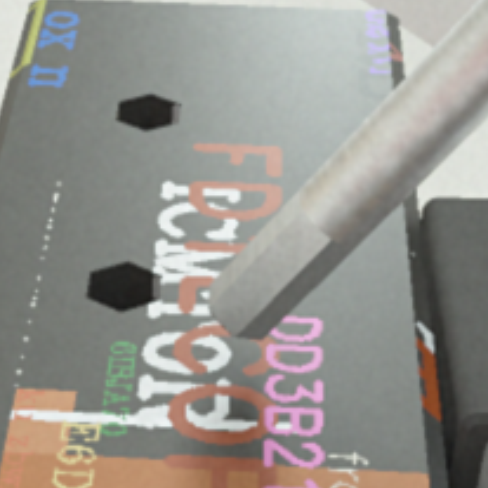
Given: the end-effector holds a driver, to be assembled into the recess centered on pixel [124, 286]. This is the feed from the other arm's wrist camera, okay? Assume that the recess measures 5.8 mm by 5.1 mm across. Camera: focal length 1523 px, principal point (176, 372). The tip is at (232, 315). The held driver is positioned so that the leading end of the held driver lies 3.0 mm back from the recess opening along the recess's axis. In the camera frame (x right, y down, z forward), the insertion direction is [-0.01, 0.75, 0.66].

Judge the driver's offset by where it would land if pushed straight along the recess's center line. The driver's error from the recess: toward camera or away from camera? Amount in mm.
Toward camera, 7 mm.

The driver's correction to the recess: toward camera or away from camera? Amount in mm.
Away from camera, 7 mm.

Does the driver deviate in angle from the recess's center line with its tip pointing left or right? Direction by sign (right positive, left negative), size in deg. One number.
-34

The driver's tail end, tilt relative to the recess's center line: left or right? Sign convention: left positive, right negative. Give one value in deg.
-34

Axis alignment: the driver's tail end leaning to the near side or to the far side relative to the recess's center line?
near side

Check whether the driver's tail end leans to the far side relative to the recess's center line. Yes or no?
no

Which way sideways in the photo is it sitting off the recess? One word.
right

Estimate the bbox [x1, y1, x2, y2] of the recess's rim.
[86, 262, 162, 311]

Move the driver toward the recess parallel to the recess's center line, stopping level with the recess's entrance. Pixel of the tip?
(231, 350)
